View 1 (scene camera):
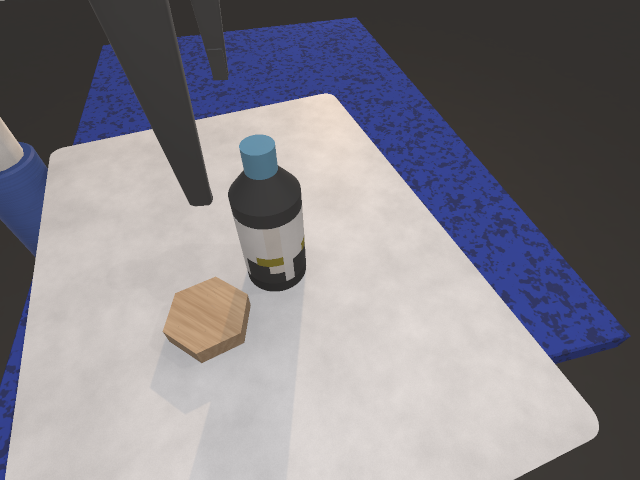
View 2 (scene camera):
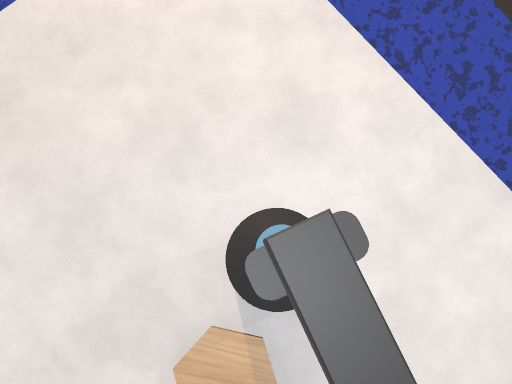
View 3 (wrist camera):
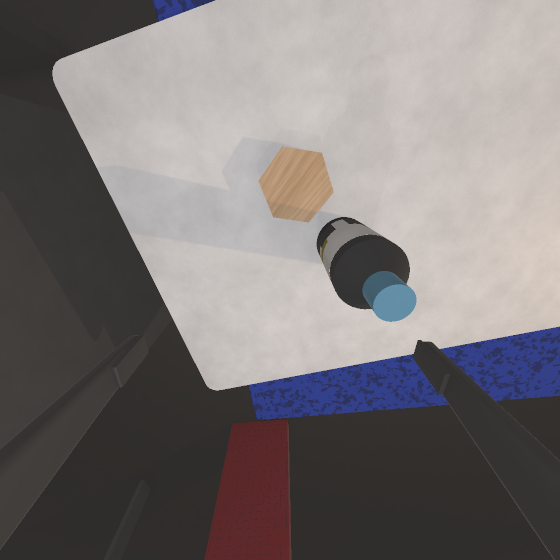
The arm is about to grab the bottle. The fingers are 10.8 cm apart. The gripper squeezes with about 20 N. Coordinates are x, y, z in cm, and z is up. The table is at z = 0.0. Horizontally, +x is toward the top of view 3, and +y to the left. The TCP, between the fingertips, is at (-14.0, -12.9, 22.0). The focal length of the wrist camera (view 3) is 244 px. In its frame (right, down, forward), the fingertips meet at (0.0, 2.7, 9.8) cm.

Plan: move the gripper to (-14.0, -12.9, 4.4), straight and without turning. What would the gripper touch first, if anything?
The bottle

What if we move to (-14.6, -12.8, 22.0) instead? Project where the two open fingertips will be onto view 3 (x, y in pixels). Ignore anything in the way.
(148, 355) and (409, 360)

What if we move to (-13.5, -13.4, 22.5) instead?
(153, 340) and (437, 345)
